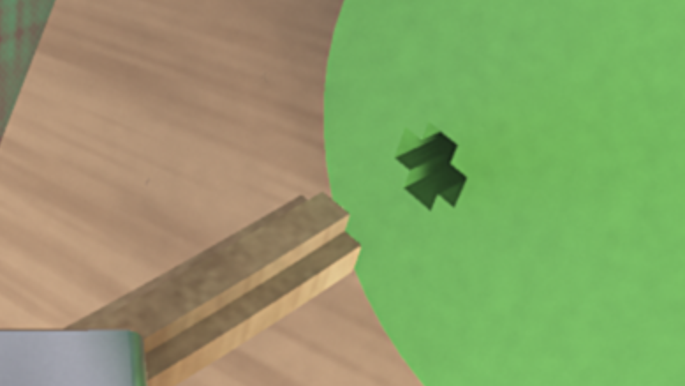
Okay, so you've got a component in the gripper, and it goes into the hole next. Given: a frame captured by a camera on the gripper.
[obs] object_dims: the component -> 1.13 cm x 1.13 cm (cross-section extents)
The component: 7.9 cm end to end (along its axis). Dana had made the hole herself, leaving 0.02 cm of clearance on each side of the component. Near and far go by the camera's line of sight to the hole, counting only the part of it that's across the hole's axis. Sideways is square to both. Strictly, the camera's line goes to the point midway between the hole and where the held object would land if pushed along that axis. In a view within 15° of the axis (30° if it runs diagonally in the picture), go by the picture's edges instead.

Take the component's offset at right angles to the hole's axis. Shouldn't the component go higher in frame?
Yes
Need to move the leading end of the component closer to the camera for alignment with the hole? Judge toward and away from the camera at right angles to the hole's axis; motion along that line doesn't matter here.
Yes
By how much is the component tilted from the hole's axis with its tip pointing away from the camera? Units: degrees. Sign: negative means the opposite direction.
-2.0
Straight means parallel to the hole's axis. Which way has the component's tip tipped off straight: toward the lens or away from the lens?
Toward the lens, by 2.0°.
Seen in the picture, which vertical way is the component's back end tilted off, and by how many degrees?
Down, 5.0°
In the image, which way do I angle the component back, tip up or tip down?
Tip down
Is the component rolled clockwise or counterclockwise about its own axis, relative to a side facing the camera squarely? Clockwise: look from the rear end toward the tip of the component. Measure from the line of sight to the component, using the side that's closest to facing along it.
Counterclockwise
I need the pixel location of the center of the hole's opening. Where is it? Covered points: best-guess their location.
(429,167)
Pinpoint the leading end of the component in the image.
(330,230)
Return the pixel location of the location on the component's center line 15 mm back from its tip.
(250,280)
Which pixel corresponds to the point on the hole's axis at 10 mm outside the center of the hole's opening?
(382,190)
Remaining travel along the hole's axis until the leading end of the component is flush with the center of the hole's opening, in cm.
1.33 cm
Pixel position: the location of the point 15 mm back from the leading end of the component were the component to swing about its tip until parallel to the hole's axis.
(247,270)
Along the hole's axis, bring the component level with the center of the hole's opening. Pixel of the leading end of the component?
(394,198)
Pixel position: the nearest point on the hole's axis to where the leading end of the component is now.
(365,198)
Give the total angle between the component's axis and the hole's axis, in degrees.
5.4
